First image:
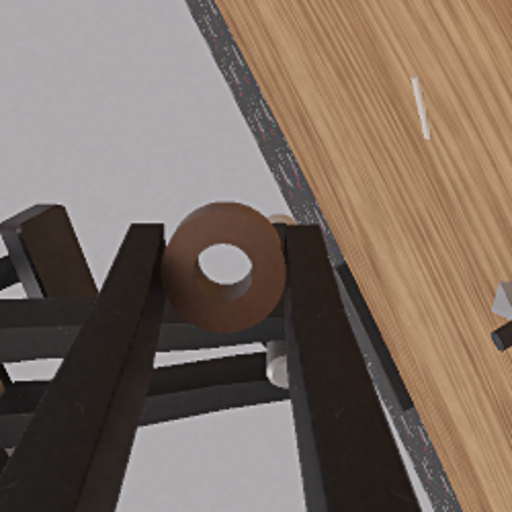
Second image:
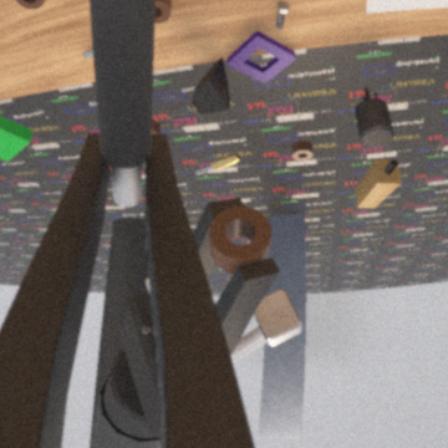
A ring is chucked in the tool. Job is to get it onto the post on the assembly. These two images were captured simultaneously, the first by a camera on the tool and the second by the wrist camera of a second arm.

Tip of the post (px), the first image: [286, 374]
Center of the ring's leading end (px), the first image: [225, 257]
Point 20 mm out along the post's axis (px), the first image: [288, 421]
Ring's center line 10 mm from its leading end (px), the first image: [223, 269]
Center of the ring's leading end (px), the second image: [240, 231]
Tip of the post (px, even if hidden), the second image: [127, 198]
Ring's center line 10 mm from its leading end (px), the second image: [239, 244]
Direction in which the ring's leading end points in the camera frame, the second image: [-0.15, -0.66, -0.74]
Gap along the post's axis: 17.3 mm
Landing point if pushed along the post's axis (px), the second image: [249, 203]
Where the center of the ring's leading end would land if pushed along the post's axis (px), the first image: [229, 228]
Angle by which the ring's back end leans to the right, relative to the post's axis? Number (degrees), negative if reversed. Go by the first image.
0
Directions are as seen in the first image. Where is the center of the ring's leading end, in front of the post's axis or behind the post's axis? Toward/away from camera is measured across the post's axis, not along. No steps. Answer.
In front
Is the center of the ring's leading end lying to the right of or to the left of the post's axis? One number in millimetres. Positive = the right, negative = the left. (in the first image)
-14.0
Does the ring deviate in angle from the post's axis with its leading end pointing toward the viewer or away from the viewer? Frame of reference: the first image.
Away
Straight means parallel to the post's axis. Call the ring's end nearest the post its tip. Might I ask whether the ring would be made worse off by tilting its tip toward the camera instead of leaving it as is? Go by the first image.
No
